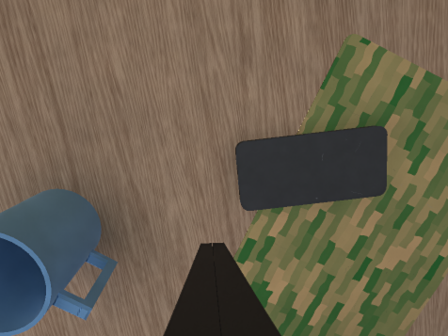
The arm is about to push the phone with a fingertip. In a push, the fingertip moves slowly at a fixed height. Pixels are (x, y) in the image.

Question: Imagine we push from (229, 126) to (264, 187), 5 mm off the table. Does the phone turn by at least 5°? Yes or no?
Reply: Yes
